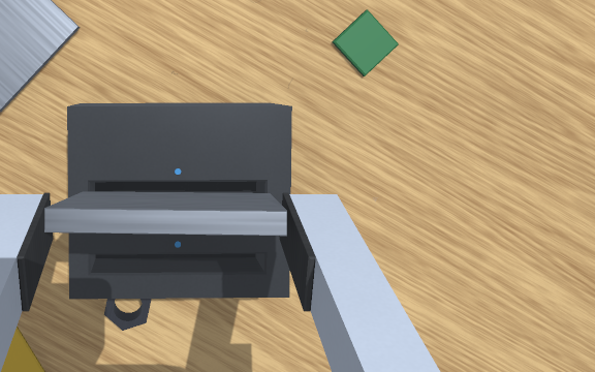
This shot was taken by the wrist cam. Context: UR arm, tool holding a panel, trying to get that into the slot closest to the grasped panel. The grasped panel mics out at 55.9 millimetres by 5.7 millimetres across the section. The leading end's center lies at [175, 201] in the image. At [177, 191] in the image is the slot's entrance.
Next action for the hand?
Tilt the panel's back end 6 degrees right and 5 degrees down in the image, pivoting on its leading end. Shift the panel 0.12 cm right and 0.09 cm up in the image. Then guide it straight in.
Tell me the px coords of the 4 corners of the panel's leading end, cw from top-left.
[83, 191], [269, 193], [269, 212], [83, 210]
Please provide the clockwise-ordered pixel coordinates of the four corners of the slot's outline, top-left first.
[89, 182], [265, 181], [265, 200], [89, 201]
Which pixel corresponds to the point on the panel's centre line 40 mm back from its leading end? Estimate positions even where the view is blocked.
[164, 219]
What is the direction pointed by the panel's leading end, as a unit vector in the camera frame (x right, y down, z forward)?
[0.08, 0.01, 1.00]
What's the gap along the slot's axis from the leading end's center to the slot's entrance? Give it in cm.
Hard to tell when looking along the axis: about 0.10 to 2.20 cm. A look from the side would help.
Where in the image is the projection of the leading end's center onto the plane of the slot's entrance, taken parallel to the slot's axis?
[173, 194]
